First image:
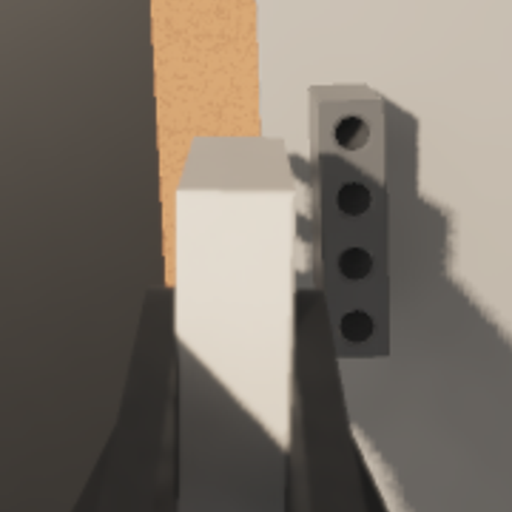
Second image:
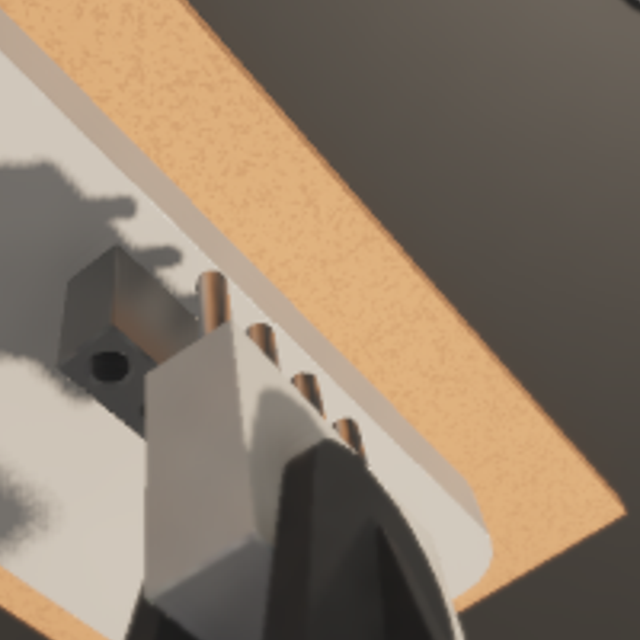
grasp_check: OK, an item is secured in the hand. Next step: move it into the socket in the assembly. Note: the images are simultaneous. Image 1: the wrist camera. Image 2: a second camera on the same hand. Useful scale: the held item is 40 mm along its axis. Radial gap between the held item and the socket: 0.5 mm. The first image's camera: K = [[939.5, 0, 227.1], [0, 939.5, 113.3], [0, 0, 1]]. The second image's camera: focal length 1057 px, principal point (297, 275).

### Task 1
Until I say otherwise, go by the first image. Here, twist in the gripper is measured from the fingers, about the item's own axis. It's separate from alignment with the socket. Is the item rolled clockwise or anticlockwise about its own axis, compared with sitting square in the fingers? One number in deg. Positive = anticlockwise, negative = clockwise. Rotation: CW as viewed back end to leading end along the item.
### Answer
0.0
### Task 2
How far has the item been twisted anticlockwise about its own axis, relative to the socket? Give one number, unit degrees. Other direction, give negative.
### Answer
-3.2
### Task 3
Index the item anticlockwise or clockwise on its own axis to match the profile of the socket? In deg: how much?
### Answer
3.2 deg anticlockwise
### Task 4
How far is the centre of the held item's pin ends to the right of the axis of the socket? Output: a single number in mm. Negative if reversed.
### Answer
-14.3
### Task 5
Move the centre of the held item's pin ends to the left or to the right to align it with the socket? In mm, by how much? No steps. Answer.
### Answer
14.3 mm right
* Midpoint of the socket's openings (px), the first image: (355, 232)
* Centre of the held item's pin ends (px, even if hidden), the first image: (237, 250)
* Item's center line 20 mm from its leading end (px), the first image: (235, 309)
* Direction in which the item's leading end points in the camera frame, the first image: [0.02, -0.15, 0.99]
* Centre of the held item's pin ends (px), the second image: (281, 360)
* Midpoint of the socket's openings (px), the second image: (186, 435)
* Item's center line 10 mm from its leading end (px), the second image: (292, 421)
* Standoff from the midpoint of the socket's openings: 0.7 mm
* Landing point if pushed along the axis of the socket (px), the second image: (281, 356)
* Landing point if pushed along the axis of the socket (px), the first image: (237, 248)
